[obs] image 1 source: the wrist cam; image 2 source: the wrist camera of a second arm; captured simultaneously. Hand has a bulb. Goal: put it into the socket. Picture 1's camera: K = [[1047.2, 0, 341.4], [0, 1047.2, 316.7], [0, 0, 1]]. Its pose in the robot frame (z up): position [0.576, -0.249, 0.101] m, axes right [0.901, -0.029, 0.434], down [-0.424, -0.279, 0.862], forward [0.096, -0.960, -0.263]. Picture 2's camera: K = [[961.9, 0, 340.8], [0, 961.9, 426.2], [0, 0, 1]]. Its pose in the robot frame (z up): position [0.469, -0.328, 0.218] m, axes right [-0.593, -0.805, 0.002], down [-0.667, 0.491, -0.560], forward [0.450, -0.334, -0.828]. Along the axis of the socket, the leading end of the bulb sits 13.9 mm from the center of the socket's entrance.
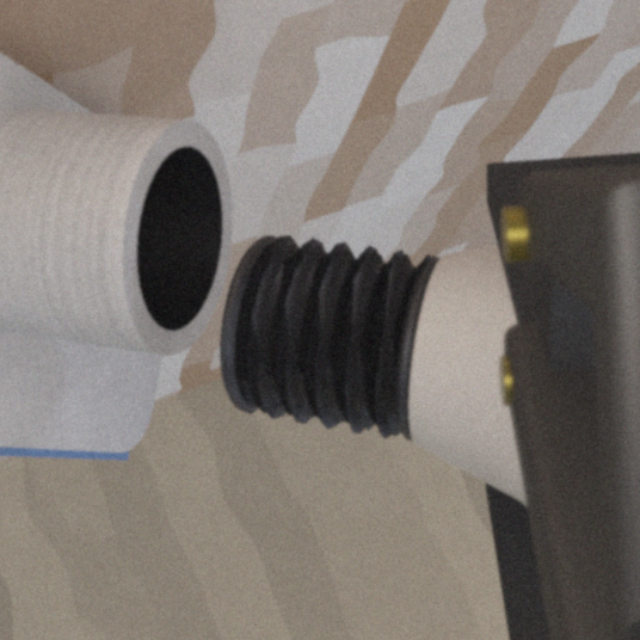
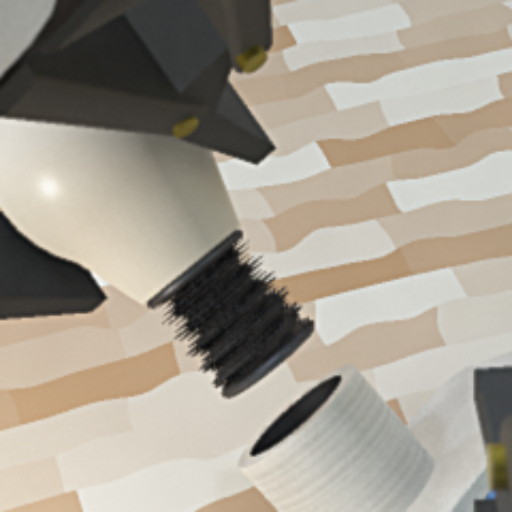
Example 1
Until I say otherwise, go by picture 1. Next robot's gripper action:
Shift the bulb 11 mm up in the image and 3 mm away from the camera. Then push it straight in.
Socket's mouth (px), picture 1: (183, 239)
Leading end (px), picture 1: (253, 322)
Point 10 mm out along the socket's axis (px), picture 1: (245, 246)
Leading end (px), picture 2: (271, 362)
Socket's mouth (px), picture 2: (295, 415)
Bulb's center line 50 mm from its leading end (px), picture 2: (114, 169)
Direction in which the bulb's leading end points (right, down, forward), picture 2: [0.61, 0.76, 0.22]
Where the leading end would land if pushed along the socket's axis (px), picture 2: (313, 411)
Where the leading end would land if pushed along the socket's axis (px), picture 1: (165, 310)
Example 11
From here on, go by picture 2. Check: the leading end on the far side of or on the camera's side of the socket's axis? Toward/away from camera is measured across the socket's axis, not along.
Camera's side
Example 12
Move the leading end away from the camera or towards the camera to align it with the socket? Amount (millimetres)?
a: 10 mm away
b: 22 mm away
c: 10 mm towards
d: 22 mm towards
a
